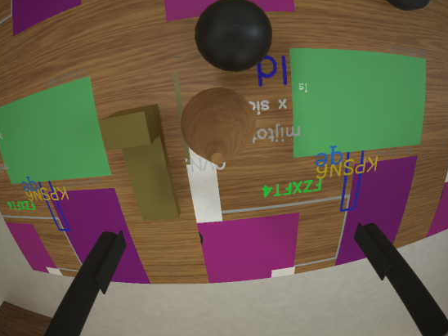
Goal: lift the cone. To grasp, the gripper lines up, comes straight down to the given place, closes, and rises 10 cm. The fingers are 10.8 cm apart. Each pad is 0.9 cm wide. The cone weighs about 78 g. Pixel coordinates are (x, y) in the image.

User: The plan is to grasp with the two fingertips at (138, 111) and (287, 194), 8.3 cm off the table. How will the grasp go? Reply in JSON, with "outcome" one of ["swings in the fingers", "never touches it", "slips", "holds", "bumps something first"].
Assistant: {"outcome": "holds"}
